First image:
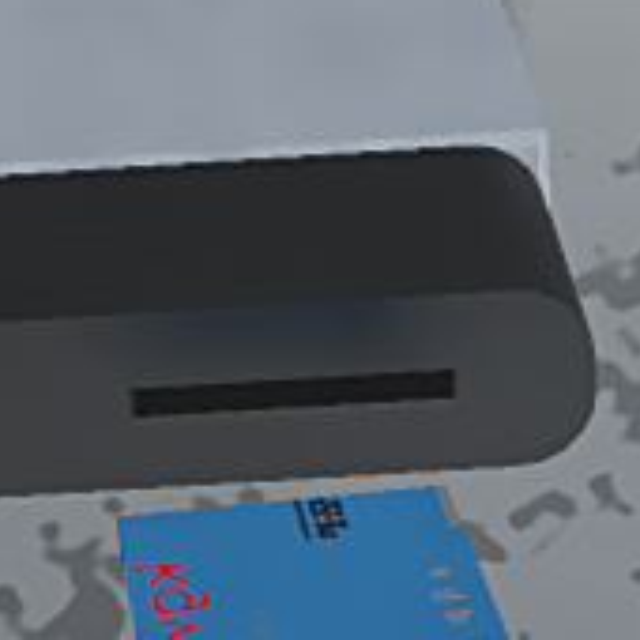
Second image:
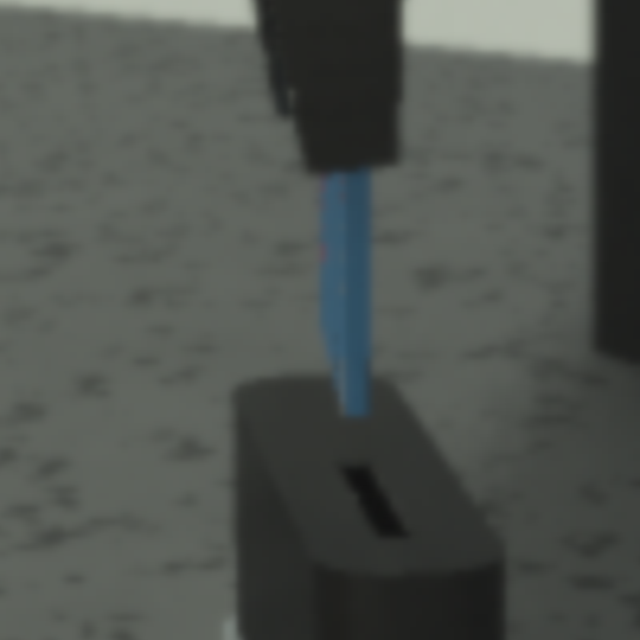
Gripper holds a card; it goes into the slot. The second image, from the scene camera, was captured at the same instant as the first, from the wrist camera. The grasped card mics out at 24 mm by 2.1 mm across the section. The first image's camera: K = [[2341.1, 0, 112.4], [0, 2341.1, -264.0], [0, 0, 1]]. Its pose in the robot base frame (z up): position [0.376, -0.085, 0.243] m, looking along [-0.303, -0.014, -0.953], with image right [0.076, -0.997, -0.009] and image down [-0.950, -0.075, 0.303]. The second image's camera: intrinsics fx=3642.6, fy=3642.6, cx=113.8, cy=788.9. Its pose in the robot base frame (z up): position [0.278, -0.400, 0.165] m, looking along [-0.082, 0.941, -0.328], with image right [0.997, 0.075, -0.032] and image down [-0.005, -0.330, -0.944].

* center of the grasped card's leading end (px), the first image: (282, 511)
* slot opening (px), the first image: (293, 396)
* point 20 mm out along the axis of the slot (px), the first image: (312, 564)
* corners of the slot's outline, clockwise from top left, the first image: (132, 391), (453, 372), (454, 400), (134, 420)
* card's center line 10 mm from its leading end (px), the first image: (308, 600)
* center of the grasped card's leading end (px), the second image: (343, 366)
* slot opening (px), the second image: (374, 498)
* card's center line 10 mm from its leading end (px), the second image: (344, 250)
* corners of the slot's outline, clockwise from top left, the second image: (339, 464), (368, 462), (412, 536), (381, 537)
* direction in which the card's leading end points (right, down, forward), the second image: [0.02, 0.90, 0.44]
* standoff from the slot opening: 10.9 mm
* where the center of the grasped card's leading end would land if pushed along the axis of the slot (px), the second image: (345, 495)
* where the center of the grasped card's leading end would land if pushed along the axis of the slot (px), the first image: (273, 422)
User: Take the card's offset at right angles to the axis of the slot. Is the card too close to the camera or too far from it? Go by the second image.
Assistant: Too far
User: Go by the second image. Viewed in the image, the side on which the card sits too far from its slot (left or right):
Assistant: Left
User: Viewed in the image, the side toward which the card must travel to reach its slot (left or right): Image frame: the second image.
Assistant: Right
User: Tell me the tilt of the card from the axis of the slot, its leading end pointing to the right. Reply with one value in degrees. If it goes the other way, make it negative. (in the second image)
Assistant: -1
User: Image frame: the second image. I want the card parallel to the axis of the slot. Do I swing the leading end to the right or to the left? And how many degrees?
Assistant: 1 deg right
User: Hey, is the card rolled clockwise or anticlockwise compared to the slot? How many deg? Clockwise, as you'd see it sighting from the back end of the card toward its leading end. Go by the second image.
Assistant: 3 deg clockwise
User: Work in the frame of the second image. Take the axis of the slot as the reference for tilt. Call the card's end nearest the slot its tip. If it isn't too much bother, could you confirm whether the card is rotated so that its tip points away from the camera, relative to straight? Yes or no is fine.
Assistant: Yes
